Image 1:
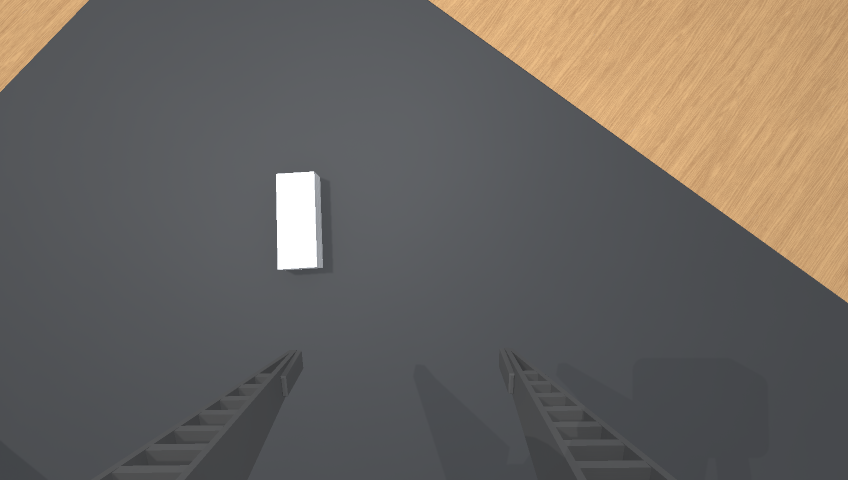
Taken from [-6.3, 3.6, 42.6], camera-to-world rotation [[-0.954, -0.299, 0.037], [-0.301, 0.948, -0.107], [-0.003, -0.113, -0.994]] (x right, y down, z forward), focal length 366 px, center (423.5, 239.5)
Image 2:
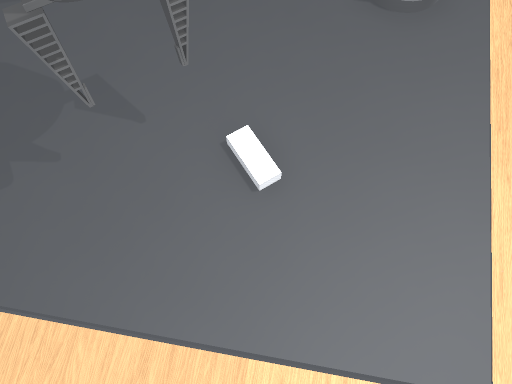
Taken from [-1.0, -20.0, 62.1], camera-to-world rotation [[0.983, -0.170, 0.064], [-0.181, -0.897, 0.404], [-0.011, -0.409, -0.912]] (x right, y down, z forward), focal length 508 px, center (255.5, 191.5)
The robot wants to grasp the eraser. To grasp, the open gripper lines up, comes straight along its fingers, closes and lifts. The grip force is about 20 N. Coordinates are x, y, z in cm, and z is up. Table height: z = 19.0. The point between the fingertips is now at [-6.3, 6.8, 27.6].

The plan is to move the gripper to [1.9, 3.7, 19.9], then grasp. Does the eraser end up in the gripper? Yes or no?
Yes
